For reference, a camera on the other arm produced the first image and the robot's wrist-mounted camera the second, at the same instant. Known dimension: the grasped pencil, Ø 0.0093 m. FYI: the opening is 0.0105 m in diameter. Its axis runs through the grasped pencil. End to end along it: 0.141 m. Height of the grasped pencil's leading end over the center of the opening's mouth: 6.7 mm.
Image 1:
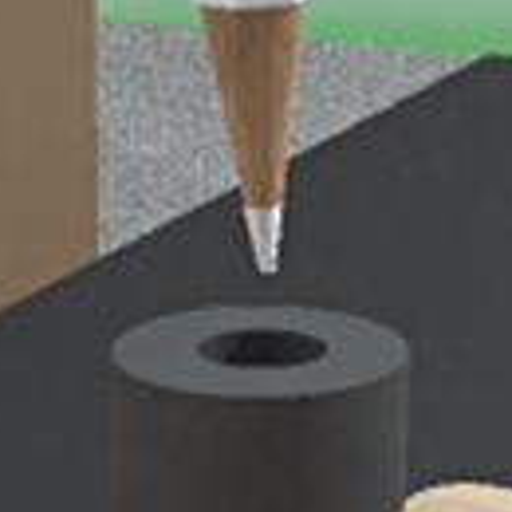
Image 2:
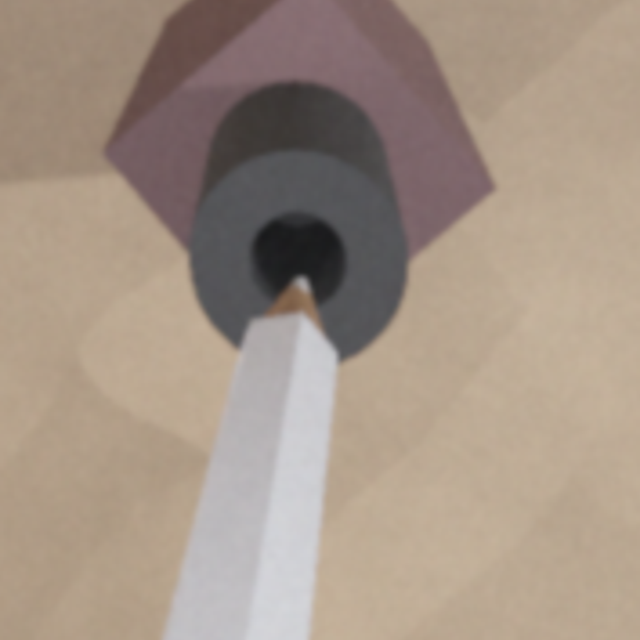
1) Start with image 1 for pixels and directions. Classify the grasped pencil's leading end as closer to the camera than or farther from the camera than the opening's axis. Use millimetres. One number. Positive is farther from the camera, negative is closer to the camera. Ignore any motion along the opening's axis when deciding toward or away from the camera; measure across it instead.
-0.2
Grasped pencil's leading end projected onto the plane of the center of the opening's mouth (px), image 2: (300, 262)
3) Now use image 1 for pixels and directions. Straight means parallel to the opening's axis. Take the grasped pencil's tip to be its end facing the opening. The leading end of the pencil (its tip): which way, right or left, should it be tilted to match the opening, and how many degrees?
Left, 3.5°
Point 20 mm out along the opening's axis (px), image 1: (264, 109)
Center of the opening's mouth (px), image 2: (298, 260)
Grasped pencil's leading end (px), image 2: (300, 282)
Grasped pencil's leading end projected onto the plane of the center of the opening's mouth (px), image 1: (266, 349)
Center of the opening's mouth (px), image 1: (262, 348)
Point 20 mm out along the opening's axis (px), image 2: (298, 324)
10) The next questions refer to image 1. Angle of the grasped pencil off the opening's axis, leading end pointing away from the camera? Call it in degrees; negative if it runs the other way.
0.7
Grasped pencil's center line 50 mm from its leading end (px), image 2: (260, 500)
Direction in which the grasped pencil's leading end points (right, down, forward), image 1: [-0.02, 0.96, 0.30]
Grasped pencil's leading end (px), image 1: (266, 270)
